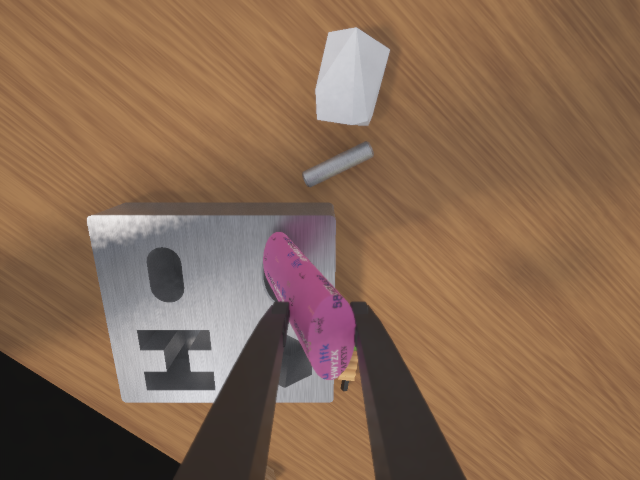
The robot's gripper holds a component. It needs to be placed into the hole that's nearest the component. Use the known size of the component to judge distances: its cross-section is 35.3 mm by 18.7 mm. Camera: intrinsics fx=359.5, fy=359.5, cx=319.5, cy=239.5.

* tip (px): (279, 260)
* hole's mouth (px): (280, 275)
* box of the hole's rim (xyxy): [263, 245, 298, 303]
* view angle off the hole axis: 23.5 degrees
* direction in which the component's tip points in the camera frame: [-0.33, -0.28, 0.90]
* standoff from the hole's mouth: 6 mm
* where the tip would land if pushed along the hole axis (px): (280, 257)

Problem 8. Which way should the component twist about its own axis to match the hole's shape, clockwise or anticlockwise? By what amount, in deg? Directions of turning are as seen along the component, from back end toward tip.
0.0 degrees

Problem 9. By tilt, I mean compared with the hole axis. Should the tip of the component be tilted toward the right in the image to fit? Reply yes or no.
yes

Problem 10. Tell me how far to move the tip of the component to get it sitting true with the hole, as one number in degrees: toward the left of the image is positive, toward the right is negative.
-18.2°

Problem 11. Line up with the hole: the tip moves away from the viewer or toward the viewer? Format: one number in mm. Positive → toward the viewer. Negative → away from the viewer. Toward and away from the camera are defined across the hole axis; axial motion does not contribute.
-11

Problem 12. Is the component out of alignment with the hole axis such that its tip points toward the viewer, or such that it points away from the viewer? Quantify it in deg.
5.8 degrees away

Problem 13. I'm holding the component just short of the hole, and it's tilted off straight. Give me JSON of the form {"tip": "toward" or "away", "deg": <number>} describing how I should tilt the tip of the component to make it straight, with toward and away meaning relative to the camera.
{"tip": "toward", "deg": 5.8}
